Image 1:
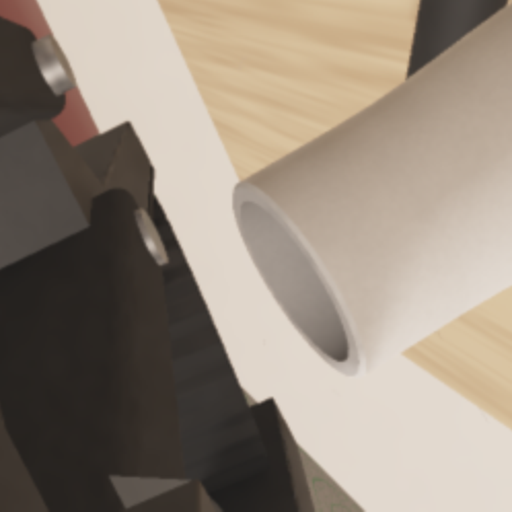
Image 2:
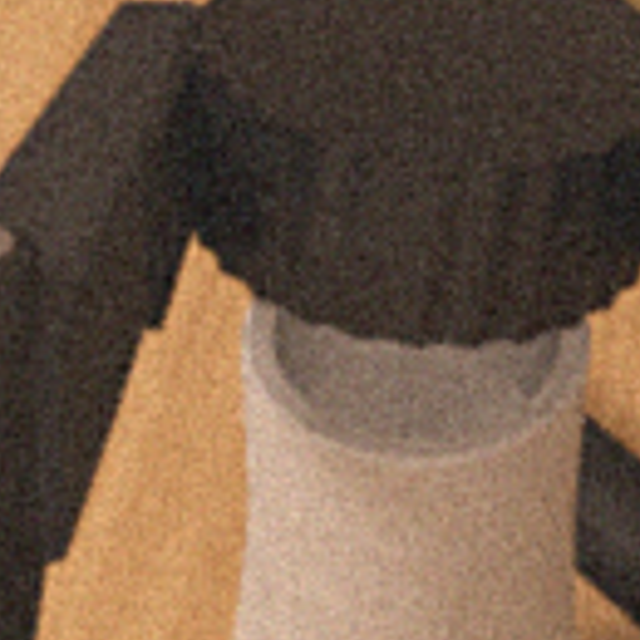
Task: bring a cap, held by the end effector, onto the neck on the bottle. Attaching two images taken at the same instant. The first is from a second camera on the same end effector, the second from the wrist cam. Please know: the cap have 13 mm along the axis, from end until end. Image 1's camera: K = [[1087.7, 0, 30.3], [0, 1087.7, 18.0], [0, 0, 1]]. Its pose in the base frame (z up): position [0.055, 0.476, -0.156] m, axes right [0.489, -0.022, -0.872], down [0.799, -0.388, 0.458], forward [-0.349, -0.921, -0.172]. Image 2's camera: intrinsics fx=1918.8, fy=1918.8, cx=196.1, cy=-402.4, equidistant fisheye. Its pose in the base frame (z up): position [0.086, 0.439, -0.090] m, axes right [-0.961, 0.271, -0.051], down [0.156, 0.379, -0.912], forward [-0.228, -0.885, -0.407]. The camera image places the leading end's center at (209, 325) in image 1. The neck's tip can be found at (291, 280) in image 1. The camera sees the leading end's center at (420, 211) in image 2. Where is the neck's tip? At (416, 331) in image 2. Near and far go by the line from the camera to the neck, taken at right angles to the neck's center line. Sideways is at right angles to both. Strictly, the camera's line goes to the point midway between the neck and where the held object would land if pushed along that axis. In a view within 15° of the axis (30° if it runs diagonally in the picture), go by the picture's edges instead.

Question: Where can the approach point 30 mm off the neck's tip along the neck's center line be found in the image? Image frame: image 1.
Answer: (62, 418)
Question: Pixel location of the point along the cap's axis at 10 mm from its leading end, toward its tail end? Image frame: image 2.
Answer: (436, 82)
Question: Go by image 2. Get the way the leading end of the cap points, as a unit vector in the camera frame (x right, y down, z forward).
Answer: [-0.06, 0.97, 0.25]
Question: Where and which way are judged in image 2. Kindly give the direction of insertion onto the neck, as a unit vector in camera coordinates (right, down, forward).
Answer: [0.05, 0.91, 0.41]
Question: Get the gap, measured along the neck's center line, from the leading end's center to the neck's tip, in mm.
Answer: 10.6 mm
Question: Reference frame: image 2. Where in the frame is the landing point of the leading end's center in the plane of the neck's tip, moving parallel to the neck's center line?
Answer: (417, 319)
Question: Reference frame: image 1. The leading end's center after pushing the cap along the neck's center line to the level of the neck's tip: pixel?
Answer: (287, 278)
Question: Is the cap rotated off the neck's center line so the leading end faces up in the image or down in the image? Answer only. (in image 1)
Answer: down
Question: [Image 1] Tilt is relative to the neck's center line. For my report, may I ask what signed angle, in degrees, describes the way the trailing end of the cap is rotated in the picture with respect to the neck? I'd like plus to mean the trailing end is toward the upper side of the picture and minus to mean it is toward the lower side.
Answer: +8.4°
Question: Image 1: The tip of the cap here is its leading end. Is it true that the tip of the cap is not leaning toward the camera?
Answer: No
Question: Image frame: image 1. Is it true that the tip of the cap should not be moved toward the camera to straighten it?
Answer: Yes
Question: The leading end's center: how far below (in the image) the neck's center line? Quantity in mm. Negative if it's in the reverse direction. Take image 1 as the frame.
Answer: -0.4
